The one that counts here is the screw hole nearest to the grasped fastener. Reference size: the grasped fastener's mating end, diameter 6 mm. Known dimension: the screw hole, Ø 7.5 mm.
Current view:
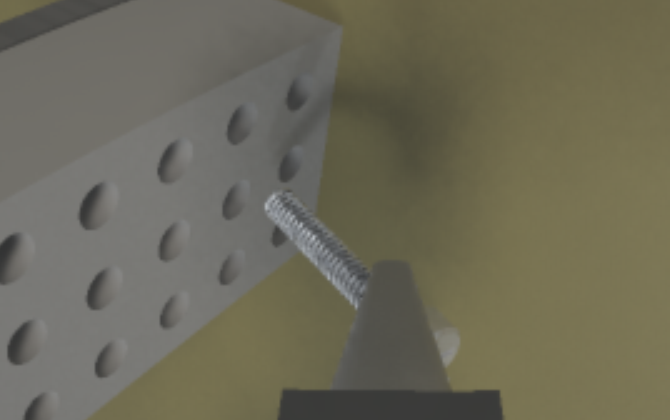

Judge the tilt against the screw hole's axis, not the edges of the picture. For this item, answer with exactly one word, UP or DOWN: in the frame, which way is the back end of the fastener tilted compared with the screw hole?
DOWN
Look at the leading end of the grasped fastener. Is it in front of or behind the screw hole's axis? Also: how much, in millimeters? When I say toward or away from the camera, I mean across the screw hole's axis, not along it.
2.2 mm behind
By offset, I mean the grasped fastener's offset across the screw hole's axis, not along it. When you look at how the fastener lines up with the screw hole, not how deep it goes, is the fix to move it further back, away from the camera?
No
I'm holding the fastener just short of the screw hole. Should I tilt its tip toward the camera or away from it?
Toward the camera.
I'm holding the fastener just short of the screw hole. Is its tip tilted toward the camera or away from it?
Away from the camera.
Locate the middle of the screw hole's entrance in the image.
x=236, y=199
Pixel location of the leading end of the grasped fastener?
x=278, y=201
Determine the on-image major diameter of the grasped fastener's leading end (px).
34
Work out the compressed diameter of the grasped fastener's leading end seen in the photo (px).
21
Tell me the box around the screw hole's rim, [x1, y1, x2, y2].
[222, 180, 250, 219]
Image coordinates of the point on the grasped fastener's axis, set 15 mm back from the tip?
x=328, y=253
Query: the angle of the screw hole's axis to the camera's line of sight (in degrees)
60
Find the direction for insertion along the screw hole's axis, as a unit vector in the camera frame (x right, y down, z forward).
[-0.84, -0.45, 0.31]
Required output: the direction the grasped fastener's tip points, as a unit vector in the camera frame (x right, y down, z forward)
[-0.62, -0.59, 0.52]
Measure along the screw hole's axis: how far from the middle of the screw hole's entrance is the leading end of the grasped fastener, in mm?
6.1 mm
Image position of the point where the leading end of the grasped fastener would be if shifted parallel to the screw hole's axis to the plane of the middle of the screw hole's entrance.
x=251, y=186
